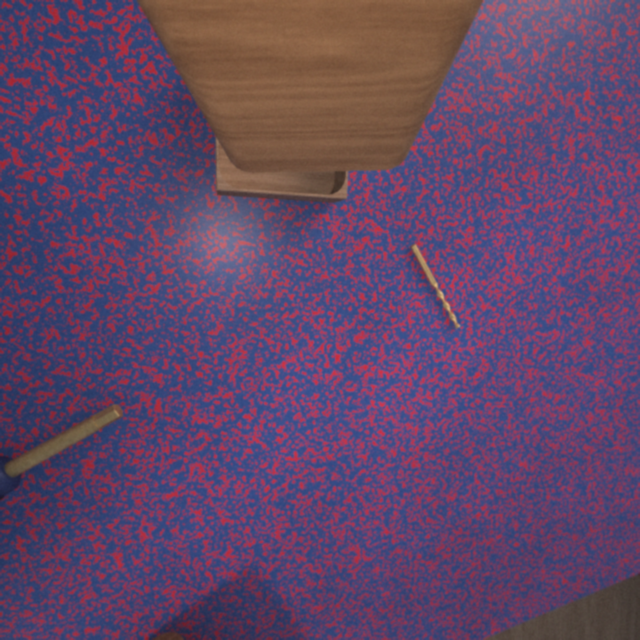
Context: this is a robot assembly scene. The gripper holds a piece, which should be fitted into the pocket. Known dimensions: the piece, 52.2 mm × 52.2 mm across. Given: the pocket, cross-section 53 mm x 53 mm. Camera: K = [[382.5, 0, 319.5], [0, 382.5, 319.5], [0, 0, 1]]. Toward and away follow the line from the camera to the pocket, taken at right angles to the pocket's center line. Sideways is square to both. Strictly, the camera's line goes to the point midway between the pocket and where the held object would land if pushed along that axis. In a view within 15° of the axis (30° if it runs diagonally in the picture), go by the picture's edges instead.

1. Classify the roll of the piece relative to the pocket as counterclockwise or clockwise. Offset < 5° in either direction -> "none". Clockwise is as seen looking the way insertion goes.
none

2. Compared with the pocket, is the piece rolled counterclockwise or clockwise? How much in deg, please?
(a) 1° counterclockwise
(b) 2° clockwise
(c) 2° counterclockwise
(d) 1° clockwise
c

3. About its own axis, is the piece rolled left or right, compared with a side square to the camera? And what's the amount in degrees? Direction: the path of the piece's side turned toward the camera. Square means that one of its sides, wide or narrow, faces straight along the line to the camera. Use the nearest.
1° left

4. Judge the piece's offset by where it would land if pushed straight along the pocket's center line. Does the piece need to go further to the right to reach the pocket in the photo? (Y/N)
N

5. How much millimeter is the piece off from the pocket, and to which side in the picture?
1.7 mm to the right

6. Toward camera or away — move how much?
0.9 mm away from the camera.

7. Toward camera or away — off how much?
0.9 mm toward the camera.

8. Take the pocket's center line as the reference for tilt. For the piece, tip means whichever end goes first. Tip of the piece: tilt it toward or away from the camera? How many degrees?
Away, 4°

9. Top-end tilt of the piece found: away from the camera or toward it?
The top end is tilted 4° away from the camera.

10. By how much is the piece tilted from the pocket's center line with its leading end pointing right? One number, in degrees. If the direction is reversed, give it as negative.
19

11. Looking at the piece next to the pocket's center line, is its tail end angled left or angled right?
Left

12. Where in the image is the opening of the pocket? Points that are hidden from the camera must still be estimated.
(285, 123)

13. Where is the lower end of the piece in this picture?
(316, 79)

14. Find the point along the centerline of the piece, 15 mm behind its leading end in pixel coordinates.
(315, 40)

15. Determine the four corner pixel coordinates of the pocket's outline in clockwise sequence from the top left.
(217, 39), (351, 60), (344, 195), (219, 187)

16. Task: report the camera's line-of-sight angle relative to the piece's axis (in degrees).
33

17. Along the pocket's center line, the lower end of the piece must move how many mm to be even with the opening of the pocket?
50.6 mm

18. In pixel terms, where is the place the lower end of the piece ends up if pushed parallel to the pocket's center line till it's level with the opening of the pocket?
(288, 128)

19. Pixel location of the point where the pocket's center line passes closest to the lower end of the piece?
(313, 72)

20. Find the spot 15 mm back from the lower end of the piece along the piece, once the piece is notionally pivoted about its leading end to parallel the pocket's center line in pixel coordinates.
(330, 55)
